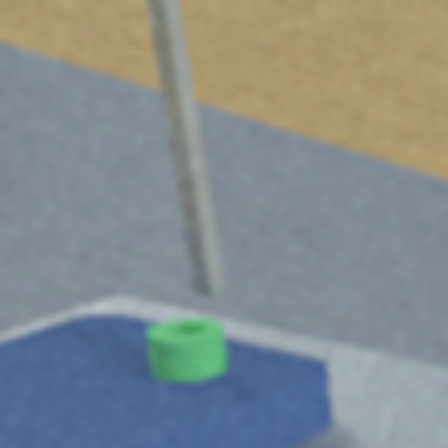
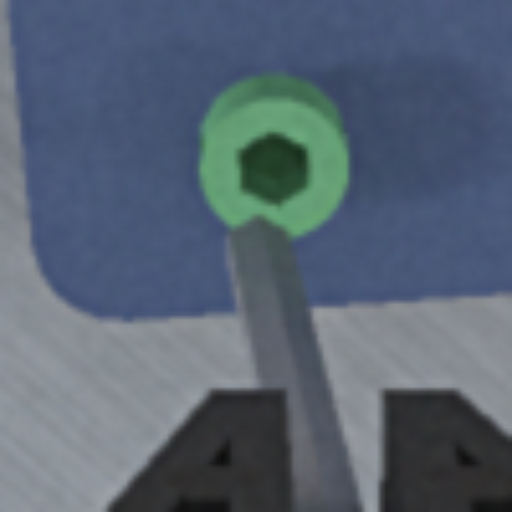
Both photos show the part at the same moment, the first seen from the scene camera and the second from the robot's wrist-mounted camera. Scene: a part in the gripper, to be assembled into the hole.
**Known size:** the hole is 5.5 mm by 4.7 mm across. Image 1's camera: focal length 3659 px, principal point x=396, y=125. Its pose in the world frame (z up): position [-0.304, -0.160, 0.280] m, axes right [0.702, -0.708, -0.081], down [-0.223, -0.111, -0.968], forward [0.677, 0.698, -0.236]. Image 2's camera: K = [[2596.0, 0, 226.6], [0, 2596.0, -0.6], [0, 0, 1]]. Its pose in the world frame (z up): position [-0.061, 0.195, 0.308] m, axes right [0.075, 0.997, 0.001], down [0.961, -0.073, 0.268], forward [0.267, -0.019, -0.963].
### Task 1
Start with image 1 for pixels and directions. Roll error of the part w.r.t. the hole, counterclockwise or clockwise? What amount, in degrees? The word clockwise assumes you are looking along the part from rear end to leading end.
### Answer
clockwise, 4.3°
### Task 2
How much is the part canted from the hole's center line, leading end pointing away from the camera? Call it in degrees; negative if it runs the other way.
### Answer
-1.7
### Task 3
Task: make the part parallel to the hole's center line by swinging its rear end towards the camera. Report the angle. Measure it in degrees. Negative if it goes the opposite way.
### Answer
1.7
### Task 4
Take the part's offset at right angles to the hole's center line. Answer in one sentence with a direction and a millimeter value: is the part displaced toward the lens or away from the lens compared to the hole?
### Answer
It is displaced 1 mm away from the lens.
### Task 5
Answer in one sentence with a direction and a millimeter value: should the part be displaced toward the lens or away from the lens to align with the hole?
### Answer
It should be displaced 1 mm toward the lens.
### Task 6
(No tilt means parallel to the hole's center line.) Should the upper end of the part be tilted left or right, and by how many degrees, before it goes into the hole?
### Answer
Right, 3.7 degrees
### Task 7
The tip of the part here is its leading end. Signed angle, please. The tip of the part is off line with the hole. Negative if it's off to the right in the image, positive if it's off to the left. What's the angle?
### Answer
-3.7°
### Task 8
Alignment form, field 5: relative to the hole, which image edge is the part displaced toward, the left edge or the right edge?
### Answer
Right edge
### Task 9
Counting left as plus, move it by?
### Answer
4 mm
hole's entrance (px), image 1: x=185, y=329
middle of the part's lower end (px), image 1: x=209, y=291
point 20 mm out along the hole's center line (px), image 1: x=170, y=181
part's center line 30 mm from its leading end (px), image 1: x=173, y=69
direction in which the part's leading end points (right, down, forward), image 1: [0.15, 0.97, 0.21]
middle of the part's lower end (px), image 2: x=258, y=245
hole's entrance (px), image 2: x=274, y=169
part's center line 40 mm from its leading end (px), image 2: x=316, y=501
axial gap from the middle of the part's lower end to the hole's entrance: 4 mm
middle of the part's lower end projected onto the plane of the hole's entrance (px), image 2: x=257, y=222
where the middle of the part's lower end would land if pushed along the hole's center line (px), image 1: x=213, y=323
